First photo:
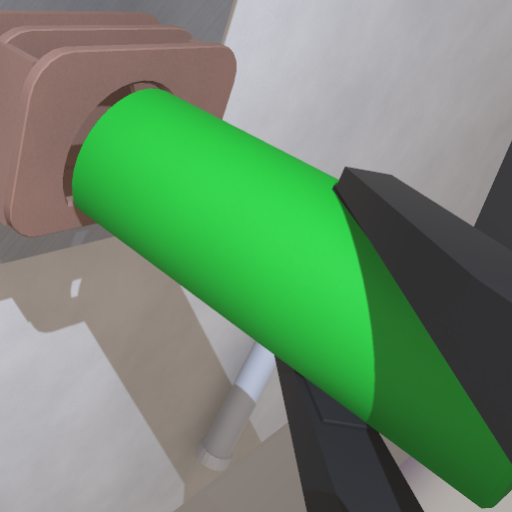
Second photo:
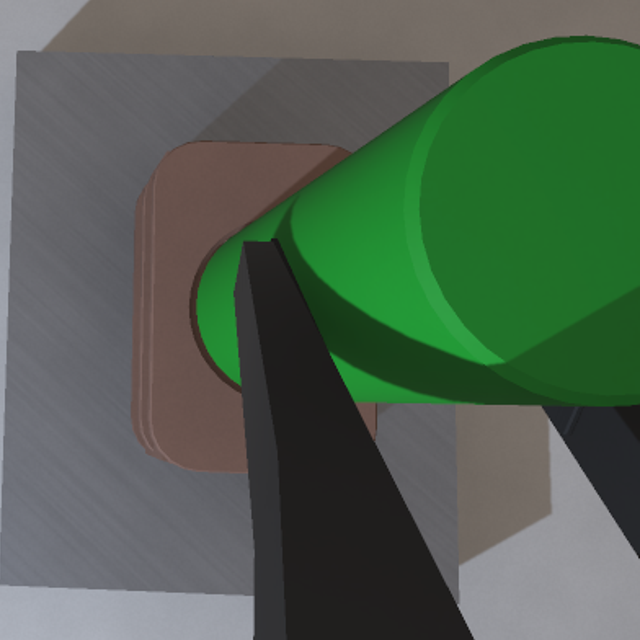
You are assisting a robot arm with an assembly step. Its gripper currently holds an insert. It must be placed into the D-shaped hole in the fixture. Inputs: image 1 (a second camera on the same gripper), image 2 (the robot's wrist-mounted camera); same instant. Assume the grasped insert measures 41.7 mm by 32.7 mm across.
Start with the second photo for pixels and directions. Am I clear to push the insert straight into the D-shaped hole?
Yes. It's lined up and straight, so guide it straight in.
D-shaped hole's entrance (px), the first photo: [124, 156]
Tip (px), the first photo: [127, 158]
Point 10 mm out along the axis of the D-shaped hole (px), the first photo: [148, 171]
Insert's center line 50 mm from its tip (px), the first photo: [268, 247]
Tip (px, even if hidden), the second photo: [286, 309]
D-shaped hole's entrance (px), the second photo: [284, 310]
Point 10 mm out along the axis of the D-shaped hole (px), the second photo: [297, 306]
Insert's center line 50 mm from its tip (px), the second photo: [369, 284]
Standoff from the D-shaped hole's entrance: 1.4 mm
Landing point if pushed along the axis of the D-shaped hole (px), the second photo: [284, 310]
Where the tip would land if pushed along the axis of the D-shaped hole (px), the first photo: [124, 156]
